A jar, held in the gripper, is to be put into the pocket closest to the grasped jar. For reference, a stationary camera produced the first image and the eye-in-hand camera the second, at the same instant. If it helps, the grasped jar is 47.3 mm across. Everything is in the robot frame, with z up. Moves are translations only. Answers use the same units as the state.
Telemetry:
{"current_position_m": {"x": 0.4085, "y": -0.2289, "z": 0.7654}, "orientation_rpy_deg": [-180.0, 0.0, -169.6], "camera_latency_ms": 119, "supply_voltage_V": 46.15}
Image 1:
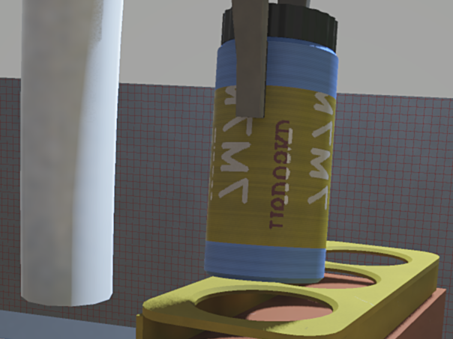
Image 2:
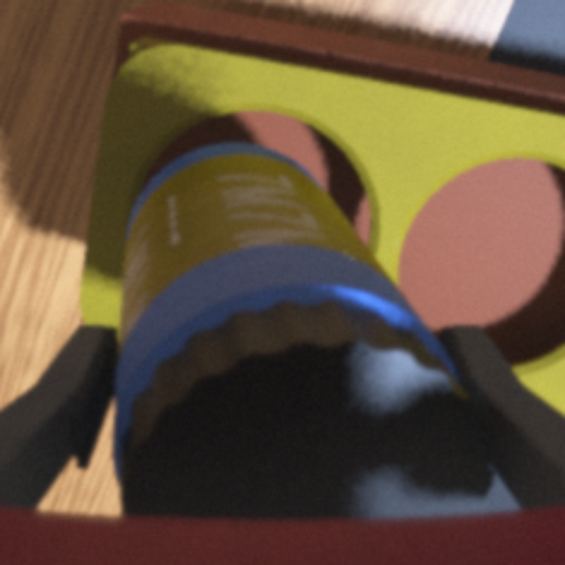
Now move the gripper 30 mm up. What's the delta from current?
{"x": 0.0000, "y": 0.0000, "z": 0.0300}
